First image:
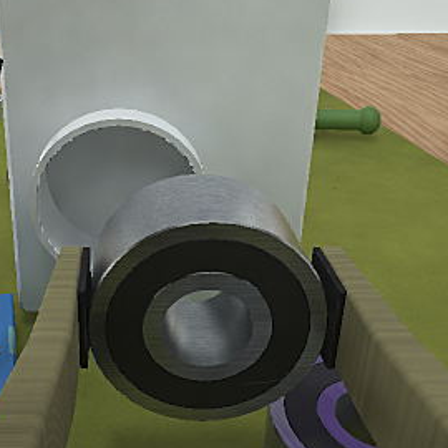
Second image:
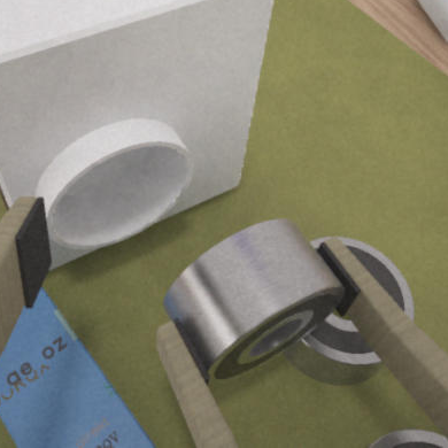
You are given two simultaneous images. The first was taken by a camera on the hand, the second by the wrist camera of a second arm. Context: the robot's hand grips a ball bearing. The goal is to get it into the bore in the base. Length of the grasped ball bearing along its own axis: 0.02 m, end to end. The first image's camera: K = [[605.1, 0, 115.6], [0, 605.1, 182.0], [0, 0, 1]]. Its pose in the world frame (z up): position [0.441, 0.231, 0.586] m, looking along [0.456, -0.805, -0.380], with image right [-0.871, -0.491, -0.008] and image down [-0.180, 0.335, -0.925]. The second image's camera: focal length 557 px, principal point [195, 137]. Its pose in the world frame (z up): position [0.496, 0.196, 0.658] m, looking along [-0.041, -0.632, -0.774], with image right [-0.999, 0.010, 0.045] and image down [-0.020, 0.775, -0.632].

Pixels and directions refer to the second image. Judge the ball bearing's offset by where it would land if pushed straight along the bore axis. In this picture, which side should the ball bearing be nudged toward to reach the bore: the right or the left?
It should be nudged toward the left.

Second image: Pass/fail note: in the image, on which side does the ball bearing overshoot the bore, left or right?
Right
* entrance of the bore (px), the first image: [118, 205]
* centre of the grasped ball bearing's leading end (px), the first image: [194, 268]
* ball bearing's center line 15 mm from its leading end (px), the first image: [203, 311]
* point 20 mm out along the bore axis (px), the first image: [117, 242]
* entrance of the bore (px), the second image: [124, 198]
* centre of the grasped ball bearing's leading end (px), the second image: [232, 269]
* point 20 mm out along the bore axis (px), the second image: [154, 254]
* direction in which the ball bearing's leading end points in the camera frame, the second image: [-0.49, -0.69, 0.54]
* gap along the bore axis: 0.0344 m
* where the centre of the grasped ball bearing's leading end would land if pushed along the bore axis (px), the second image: [172, 175]
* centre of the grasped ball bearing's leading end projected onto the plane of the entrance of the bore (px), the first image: [180, 199]

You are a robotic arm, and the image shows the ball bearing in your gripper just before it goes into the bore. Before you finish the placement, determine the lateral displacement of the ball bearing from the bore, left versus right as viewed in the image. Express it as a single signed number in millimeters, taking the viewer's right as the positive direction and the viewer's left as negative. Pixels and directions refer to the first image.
+15.8 mm

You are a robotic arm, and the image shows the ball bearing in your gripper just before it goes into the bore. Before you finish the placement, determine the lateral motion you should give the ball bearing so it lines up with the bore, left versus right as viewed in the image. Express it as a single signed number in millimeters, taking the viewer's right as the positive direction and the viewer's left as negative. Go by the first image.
-15.8 mm
